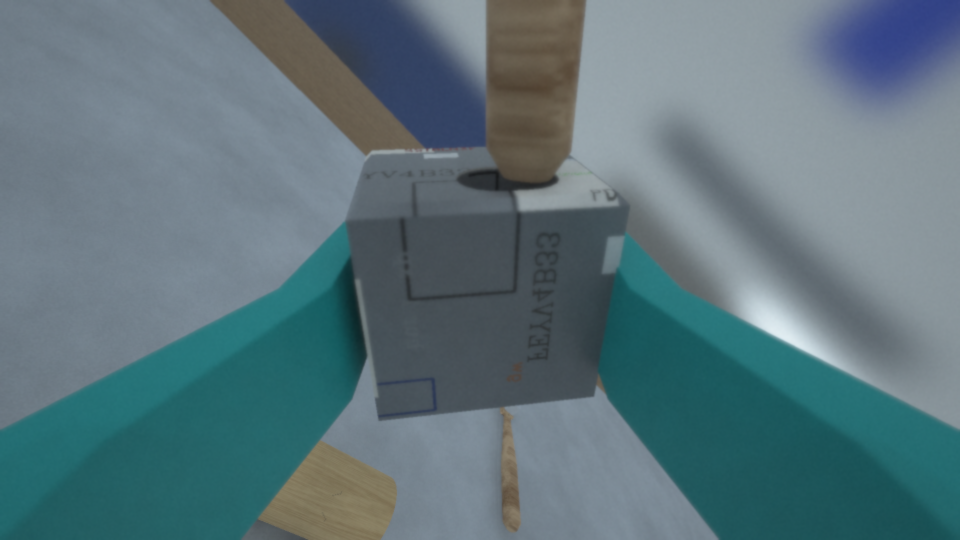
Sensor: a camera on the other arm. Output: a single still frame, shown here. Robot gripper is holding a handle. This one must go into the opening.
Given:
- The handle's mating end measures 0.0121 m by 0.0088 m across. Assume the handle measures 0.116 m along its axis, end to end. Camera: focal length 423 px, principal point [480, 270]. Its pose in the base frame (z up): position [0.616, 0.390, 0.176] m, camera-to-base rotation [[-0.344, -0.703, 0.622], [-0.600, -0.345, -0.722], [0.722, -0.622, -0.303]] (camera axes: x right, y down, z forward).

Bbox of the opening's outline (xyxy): [456, 166, 558, 191]
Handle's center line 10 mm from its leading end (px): [530, 103]
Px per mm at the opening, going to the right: 6.9
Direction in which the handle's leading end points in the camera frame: [0.01, 0.86, 0.50]
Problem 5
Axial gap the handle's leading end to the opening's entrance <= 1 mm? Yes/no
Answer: Yes
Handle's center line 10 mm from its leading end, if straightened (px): [531, 103]
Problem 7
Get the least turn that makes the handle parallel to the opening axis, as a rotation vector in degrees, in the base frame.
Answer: [1, 0, 0]
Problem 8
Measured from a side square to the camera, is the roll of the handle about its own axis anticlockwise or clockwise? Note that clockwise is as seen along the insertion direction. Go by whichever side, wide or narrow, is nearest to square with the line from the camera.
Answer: Clockwise
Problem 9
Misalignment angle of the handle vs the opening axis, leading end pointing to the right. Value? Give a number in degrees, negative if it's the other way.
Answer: 1
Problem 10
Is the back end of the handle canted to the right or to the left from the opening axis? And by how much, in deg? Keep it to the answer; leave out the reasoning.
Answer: 1° left
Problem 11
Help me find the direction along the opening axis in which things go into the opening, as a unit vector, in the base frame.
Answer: [-0.30, -0.66, -0.69]
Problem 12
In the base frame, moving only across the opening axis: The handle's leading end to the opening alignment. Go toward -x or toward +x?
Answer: +x
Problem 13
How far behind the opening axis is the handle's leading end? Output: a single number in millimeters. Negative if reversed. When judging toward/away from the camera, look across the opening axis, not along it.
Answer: 0.5
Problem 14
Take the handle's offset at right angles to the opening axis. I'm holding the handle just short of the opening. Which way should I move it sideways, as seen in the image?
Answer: Left.
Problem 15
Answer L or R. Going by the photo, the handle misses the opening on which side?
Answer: R
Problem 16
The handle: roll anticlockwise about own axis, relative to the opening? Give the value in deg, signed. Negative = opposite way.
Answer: -30
